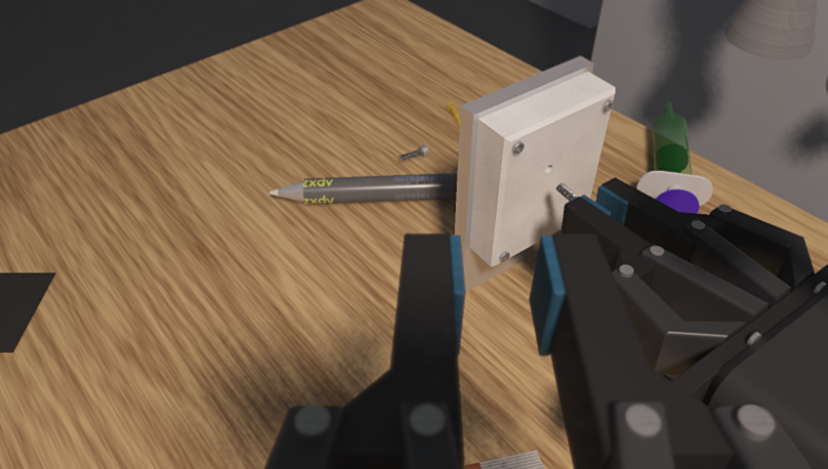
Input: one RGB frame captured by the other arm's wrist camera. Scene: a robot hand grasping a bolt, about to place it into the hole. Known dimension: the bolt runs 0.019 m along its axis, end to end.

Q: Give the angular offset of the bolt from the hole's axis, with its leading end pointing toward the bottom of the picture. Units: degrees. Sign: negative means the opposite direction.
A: -4.0

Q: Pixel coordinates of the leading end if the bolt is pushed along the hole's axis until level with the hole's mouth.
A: (541, 173)

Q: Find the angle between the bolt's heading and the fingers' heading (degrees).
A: 9.4°

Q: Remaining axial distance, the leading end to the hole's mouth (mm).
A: 10.4 mm

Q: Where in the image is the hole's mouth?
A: (548, 169)

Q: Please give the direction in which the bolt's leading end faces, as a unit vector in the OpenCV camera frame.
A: [-0.57, -0.64, 0.52]

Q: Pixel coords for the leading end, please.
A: (559, 186)

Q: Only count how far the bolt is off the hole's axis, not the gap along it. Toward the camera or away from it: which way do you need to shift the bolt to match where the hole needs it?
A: Away

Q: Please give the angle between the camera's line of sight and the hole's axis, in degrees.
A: 59.0°

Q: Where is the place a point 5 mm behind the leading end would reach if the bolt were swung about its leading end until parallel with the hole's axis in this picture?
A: (567, 192)
